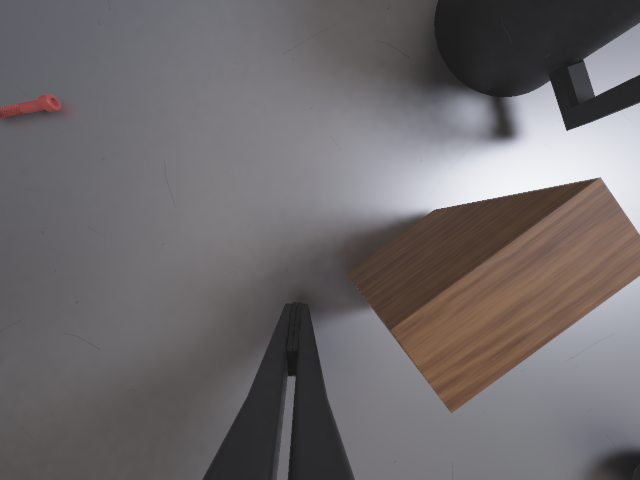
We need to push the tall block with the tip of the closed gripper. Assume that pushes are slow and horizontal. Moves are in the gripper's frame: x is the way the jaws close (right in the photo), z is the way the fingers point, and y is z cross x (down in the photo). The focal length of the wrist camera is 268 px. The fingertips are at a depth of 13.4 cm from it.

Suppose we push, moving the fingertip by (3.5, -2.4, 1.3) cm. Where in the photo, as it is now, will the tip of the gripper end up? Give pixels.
(367, 262)

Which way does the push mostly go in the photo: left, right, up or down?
right

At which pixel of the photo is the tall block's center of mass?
(439, 270)

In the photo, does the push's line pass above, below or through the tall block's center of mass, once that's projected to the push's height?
Above it

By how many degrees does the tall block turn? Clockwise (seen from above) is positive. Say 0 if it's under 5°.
13

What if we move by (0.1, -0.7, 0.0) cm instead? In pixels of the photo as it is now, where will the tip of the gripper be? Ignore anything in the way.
(299, 305)

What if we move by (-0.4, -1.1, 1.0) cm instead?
(290, 284)

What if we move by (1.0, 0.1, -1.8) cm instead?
(317, 347)

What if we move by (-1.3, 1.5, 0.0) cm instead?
(273, 335)

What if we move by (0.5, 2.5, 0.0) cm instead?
(306, 347)

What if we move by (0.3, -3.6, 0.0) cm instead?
(304, 254)
